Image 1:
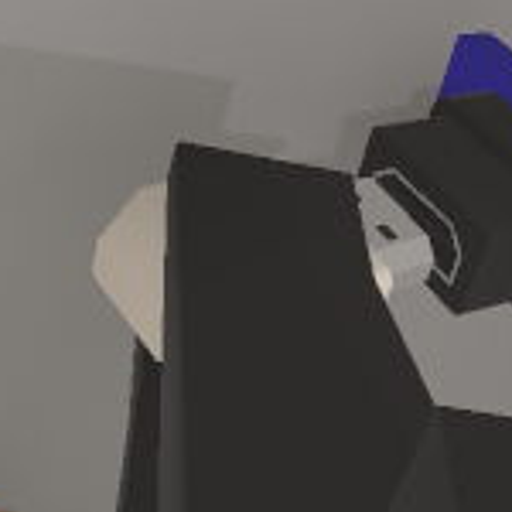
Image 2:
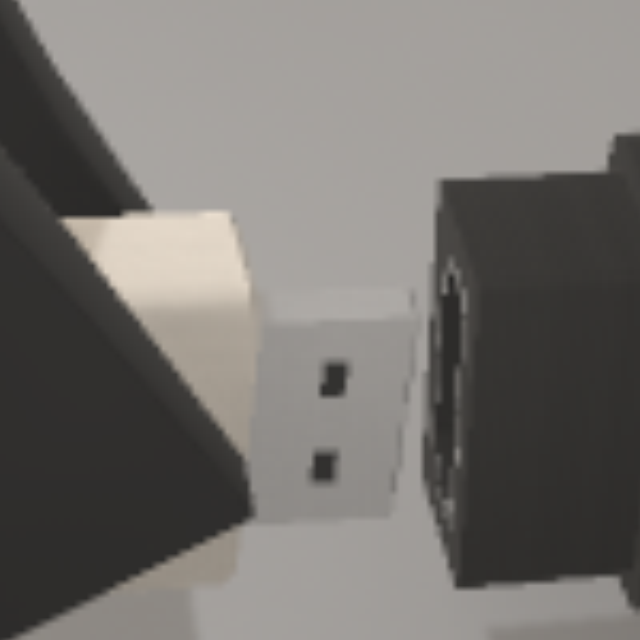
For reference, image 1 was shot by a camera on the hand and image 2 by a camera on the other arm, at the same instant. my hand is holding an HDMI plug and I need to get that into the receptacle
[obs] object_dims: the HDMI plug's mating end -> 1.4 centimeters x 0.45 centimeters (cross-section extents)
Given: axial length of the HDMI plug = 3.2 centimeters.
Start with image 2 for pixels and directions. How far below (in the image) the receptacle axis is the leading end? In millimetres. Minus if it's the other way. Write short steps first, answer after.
Leading end at (398, 393), receptacle at (448, 387)
Gap along the axis ≈ 2.7 mm
Pushed straight in, it lands at (447, 389)
Its miss has a component of 2.3 px toward the bottom of the picture
Scale that way ≈ 18.31 px/mm
Offset = 2.3 / 18.31 = 0.1 mm
Answer: 0.1
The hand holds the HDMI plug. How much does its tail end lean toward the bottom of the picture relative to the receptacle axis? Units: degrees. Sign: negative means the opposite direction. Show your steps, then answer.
Leading end at (398, 393)
10 mm back along its center line: (217, 403)
If it were straight, that would be at (216, 407)
The difference has a component of 4.4 px toward the top of the picture
At about 18.61 px/mm, that's 4.4 / 18.61 = 0.2 mm
Its tail end leans asin(0.2 / 10) = 1° that way, so its leading end points toward the bottom of the picture
Answer: -1
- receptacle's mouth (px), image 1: (414, 219)
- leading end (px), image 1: (393, 220)
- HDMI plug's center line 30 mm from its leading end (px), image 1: (151, 291)
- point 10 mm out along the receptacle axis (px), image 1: (339, 234)
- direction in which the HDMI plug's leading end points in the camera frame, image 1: [0.81, -0.23, 0.54]
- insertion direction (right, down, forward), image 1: [0.83, -0.16, 0.53]
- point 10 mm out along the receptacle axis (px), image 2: (266, 401)
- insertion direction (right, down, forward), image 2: [0.96, -0.10, 0.26]
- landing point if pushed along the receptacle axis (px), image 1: (413, 216)
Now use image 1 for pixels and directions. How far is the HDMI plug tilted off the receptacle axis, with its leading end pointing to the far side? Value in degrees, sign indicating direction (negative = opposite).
1
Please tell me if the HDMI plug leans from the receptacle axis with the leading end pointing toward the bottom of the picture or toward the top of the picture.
up
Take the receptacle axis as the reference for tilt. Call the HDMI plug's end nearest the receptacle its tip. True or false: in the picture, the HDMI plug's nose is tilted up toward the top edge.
True
